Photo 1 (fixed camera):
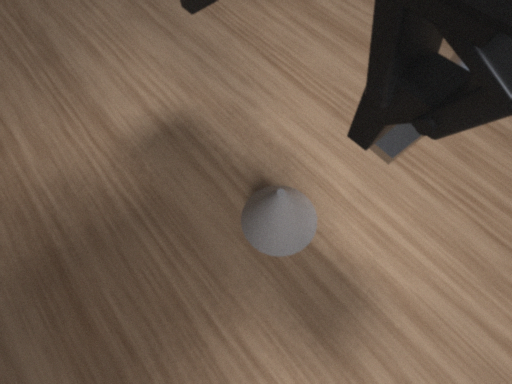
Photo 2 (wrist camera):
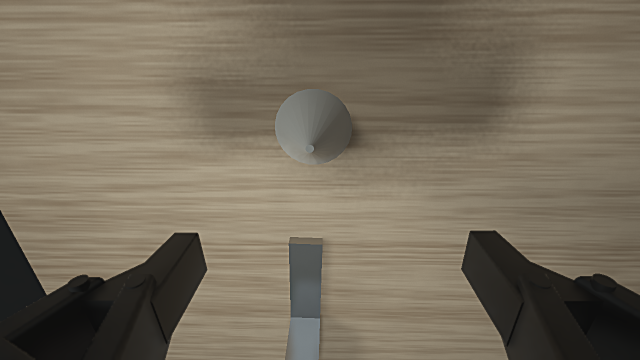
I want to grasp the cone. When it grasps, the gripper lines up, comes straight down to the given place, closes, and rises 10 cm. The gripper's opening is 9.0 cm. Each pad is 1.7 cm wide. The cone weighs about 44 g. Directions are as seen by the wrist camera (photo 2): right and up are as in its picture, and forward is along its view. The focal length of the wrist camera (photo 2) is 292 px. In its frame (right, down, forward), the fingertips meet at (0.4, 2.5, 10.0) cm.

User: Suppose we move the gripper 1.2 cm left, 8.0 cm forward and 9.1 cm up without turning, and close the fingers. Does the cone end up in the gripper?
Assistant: No

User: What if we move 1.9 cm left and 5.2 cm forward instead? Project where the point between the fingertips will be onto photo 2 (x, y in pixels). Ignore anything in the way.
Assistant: (292, 227)

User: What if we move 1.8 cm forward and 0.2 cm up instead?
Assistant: (330, 236)

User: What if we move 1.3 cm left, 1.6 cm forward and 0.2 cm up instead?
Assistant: (297, 238)

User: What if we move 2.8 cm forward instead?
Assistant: (329, 236)

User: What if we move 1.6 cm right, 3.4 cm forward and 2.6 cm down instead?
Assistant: (363, 289)

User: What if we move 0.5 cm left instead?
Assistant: (316, 251)

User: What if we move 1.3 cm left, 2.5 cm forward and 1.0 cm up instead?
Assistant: (300, 213)
